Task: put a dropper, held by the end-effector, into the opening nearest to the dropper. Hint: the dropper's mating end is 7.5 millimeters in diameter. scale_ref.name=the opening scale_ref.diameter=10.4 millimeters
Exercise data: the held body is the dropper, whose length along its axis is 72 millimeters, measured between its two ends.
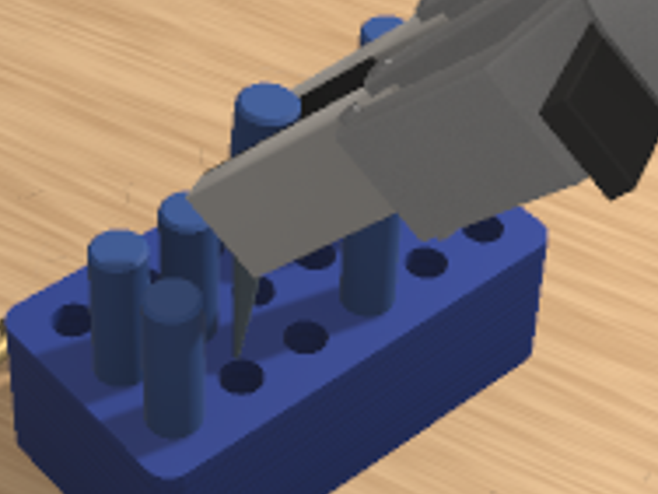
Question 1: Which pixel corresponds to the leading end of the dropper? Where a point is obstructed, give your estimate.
[236, 356]

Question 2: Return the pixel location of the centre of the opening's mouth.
[241, 377]

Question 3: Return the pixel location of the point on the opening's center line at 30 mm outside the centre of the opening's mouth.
[242, 283]

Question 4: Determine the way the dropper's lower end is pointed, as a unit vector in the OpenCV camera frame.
[-0.13, 0.79, 0.60]

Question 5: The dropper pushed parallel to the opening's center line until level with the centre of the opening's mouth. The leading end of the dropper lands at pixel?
[235, 398]

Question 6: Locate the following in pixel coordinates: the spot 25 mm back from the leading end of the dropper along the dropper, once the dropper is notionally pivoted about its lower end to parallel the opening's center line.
[237, 275]

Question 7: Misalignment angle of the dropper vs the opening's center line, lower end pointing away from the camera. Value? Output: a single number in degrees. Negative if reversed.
-1

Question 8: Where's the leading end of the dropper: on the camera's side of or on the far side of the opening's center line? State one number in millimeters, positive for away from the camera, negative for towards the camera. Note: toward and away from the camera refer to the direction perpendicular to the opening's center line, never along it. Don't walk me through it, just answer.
-6.3

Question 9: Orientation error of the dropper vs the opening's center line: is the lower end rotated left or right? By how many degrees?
5° left
